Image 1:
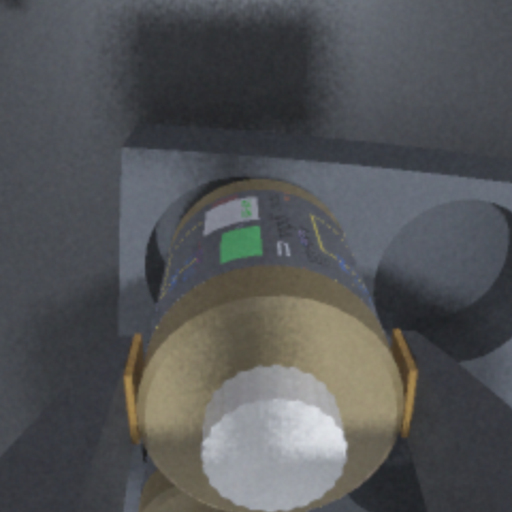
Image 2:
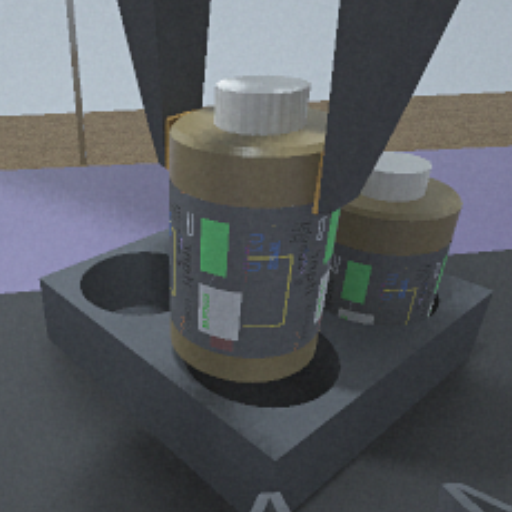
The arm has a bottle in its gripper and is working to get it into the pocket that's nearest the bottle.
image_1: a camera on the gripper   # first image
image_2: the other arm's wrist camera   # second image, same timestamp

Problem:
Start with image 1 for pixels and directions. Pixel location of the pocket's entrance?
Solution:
[239, 268]
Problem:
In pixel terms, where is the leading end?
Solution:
[258, 264]
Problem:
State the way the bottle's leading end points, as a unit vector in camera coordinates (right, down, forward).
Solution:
[-0.03, -0.43, 0.90]
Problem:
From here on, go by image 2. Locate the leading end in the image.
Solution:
[241, 338]
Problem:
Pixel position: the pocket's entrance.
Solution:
[259, 353]
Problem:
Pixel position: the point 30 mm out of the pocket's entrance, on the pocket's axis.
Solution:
[265, 290]
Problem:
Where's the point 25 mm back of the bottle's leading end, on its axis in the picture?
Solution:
[245, 285]
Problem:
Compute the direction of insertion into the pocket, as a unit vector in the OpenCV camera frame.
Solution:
[0.04, 0.86, 0.52]
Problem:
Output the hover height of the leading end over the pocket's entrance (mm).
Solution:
6.6
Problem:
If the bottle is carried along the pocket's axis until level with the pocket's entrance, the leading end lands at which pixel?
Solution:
[239, 351]
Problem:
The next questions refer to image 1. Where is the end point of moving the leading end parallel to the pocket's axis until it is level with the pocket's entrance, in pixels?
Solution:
[258, 256]
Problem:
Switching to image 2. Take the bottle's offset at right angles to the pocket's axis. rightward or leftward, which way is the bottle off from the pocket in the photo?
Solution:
leftward
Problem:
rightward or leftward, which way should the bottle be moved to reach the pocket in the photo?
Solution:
rightward
